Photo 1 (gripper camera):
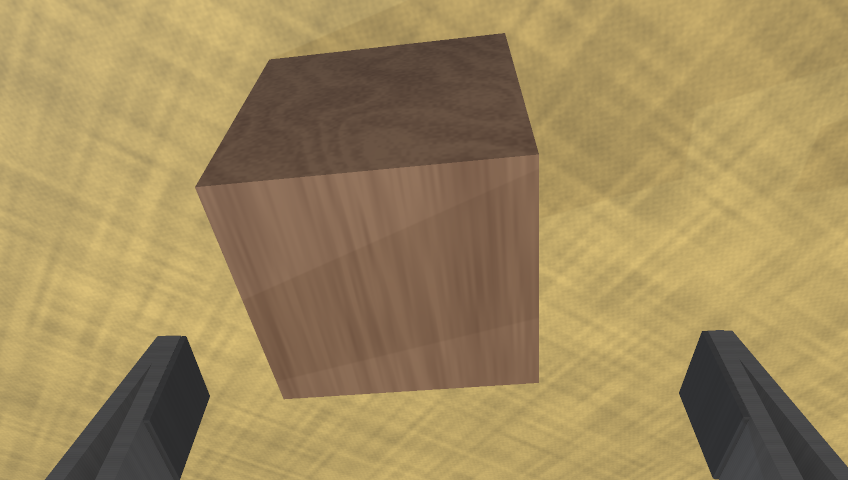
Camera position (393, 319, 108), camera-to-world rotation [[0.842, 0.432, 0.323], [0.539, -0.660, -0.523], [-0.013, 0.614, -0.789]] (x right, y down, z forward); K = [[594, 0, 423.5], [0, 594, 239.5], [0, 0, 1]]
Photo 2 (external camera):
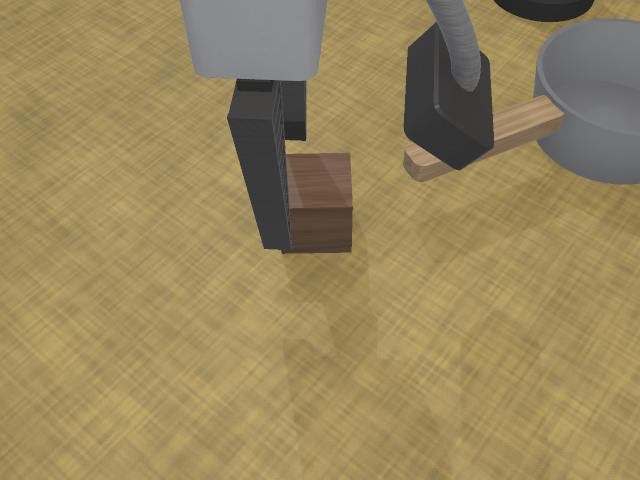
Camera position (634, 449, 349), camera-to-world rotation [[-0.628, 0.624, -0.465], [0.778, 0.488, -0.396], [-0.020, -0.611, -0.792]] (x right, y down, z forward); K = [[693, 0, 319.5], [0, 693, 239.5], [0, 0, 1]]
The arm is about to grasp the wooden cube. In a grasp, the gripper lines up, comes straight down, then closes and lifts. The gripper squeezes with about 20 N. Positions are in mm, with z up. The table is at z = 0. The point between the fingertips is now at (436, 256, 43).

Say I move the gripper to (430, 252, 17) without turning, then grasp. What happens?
It's held firmly, and lifts cleanly.
